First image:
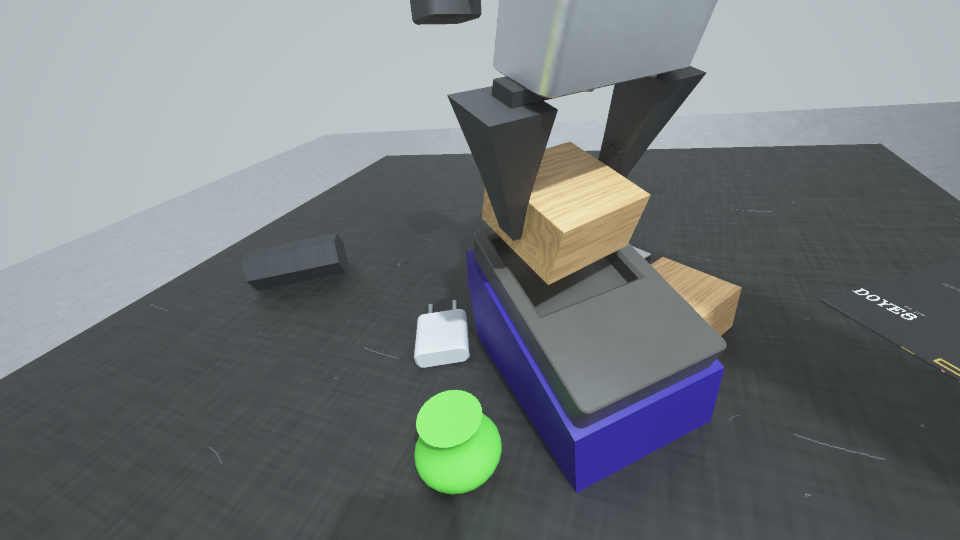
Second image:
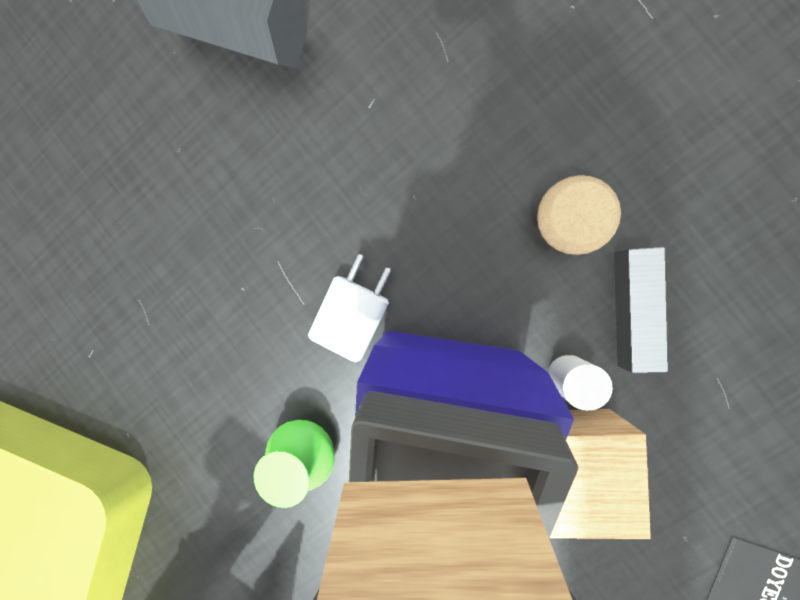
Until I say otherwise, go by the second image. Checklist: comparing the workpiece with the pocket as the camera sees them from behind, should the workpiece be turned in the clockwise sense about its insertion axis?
Yes
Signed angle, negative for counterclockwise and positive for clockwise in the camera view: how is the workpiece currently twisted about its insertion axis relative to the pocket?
-10°
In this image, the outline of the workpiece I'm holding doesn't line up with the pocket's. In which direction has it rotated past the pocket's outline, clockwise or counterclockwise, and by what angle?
Counterclockwise, 10°.
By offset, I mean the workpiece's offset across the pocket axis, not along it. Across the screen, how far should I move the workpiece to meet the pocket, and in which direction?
2.0 mm to the right
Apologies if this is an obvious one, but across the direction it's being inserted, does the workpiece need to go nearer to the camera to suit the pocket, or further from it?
further
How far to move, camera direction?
7.0 mm away from the camera.
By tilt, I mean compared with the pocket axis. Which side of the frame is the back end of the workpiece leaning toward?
Right
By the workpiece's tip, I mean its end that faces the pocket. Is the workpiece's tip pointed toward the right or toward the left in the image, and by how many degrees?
Toward the left, 6°
